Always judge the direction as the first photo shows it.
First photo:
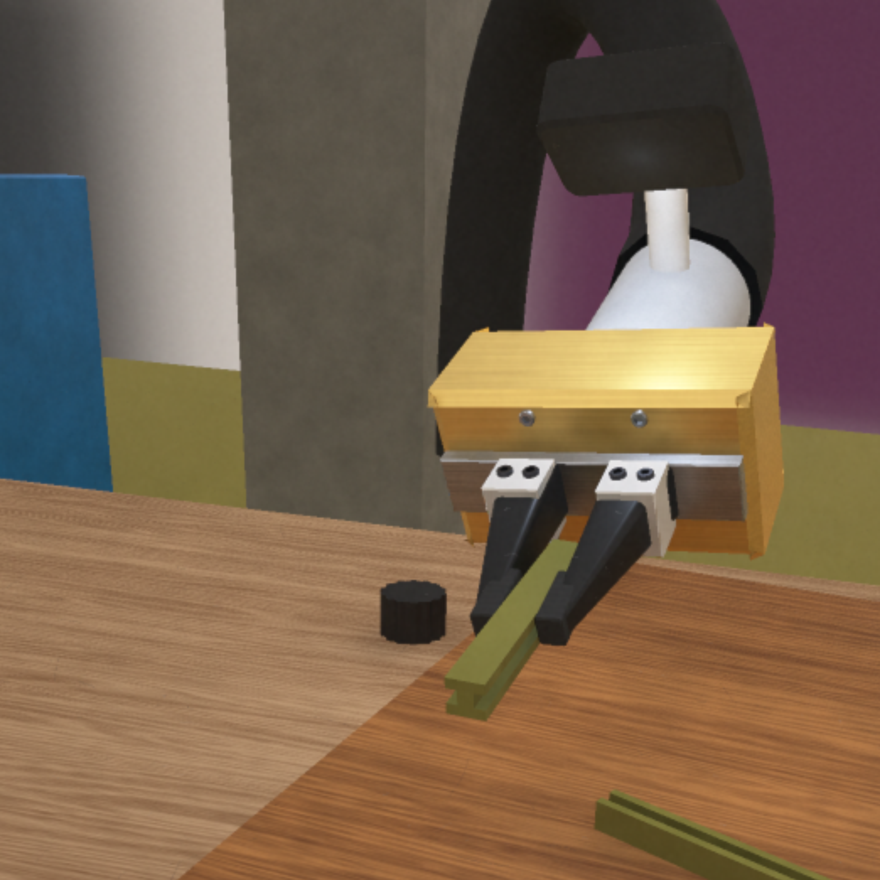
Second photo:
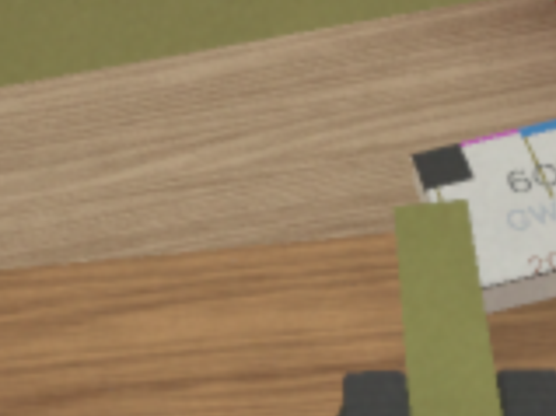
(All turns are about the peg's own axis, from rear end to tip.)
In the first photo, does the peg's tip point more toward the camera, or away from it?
Toward
